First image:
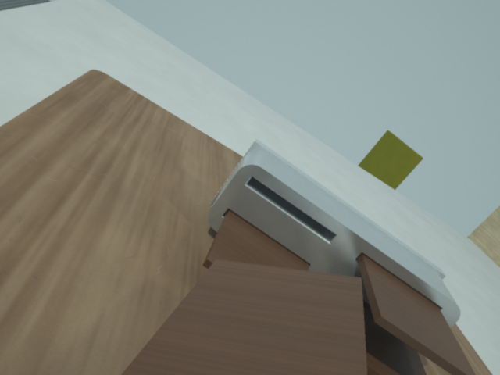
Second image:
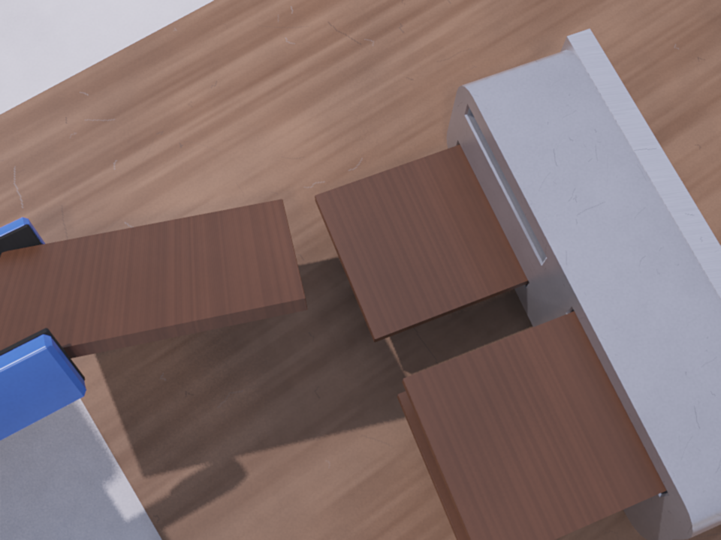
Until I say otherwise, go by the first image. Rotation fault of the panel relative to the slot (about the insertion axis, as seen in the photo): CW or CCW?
CCW

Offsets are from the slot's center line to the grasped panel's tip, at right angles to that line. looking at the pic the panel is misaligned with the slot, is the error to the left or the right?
to the left

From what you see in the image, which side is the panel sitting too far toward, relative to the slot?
The left

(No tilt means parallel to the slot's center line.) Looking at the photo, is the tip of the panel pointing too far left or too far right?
It's pointing too far right.

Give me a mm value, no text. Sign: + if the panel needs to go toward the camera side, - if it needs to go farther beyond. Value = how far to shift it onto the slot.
-2.7

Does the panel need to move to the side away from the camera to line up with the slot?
Yes

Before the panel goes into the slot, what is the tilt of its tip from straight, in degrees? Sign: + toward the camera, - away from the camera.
-5.5°
